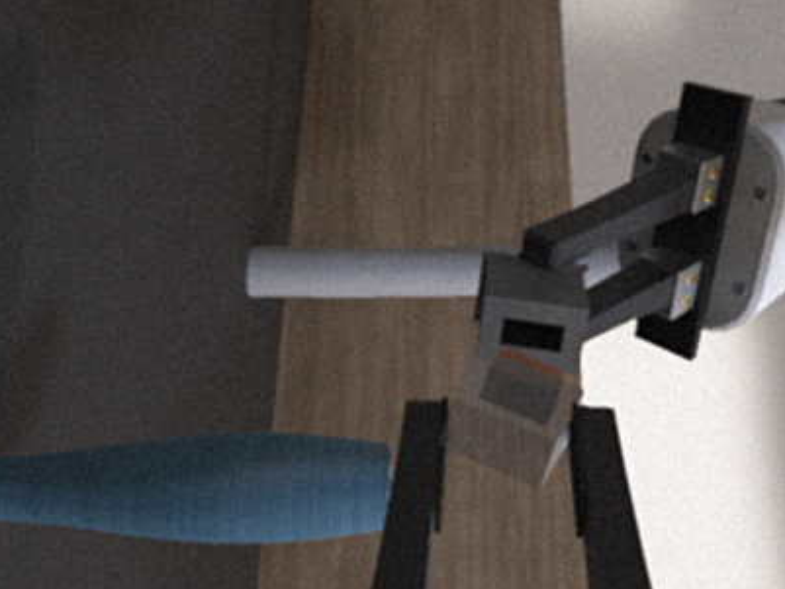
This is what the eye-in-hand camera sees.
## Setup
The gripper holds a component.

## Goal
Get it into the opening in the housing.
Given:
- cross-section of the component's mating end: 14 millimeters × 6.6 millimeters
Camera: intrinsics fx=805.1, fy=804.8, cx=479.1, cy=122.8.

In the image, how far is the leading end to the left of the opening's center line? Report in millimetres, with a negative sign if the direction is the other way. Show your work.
Leading end at [530, 370], opening at [532, 335]
Gap along the axis ≈ 10.2 mm
Pushed straight in, it lands at [530, 346]
Its miss has a component of 2.7 px to the left
Scale that way ≈ 4.37 px/mm
Offset = 2.7 / 4.37 = 0.6 mm
Answer: +0.6

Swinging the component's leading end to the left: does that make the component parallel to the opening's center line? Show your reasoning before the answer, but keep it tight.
Leading end at [530, 370]
30 mm back along its center line: [512, 409]
If it were straight, that would be at [534, 457]
The difference has a component of 19.6 px to the left
At about 5.54 px/mm, that's 19.6 / 5.54 = 3.5 mm
Its tail end leans asin(3.5 / 30) = 7° that way, so its leading end points to the right
Answer: yes

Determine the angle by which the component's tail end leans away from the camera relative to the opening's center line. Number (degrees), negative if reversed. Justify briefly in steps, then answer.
Leading end at [530, 370]
30 mm back along its center line: [512, 409]
If it were straight, that would be at [534, 457]
The difference has a component of 43.1 px nearer to the camera
At about 4.91 px/mm, that's 43.1 / 4.91 = 8.8 mm
Its tail end leans asin(8.8 / 30) = 17° that way, so its leading end points further from the camera
Answer: -17

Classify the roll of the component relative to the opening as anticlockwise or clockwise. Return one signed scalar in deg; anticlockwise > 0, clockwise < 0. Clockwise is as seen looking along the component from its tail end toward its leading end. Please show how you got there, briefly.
Across its leading end, its midline runs from [506, 359] to [555, 380]
Matched to the opening, that would run from [505, 364] to [556, 375]
So it's rolled about 11° clockwise
Answer: -11

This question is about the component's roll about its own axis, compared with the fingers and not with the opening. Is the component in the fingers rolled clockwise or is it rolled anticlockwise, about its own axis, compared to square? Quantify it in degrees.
18° clockwise

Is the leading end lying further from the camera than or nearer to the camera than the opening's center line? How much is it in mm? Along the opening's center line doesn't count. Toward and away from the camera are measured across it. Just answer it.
2.9 mm further

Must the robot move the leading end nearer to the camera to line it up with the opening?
yes

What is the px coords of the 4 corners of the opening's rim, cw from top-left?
[503, 317], [565, 326], [560, 353], [499, 344]

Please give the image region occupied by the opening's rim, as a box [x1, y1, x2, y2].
[499, 317, 565, 353]

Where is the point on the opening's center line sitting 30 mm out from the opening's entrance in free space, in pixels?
[535, 410]

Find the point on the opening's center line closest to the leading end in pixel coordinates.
[533, 357]

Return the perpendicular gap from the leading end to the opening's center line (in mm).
3.0
